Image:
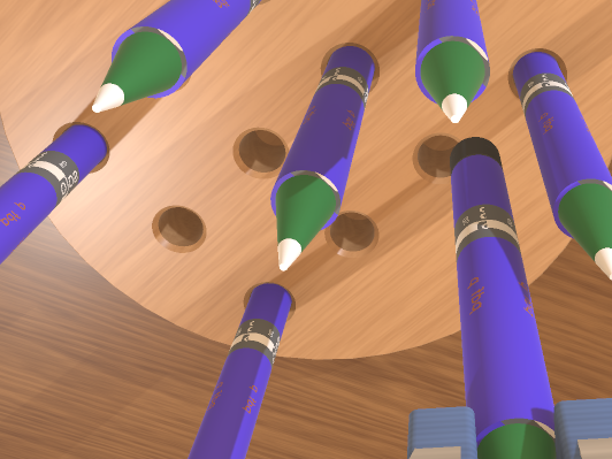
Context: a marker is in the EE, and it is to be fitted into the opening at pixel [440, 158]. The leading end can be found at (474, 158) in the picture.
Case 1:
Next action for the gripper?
Shift the marker 10.5 mm left and 11.8 mm to the far side. Then guide it straight in.
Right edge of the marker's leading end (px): (496, 157)
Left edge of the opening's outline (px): (417, 160)
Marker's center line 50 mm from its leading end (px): (487, 249)
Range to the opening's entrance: 25.2 cm
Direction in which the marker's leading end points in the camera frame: [-0.01, -0.35, 0.94]
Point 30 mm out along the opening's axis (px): (441, 202)
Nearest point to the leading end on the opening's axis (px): (441, 196)
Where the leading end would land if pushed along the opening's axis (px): (471, 124)
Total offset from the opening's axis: 15.8 mm
